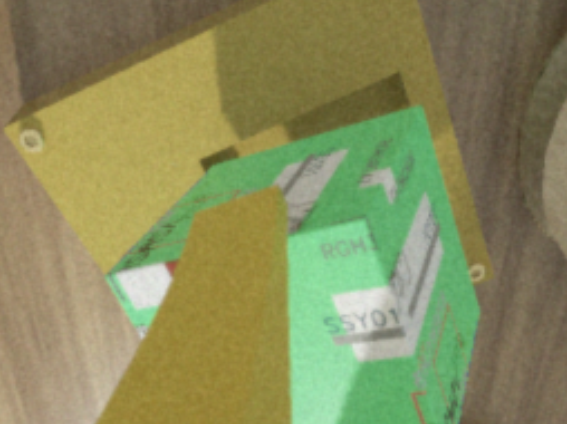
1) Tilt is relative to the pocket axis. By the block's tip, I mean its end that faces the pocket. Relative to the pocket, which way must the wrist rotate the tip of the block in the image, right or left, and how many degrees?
Left, 21 degrees
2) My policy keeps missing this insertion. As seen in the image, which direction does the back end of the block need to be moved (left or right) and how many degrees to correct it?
Right, 21 degrees
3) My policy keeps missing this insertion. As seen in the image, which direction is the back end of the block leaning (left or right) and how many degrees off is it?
Left, 21 degrees
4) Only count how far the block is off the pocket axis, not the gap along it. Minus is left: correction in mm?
-1 mm
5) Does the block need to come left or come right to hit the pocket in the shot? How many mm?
Left, 1 mm
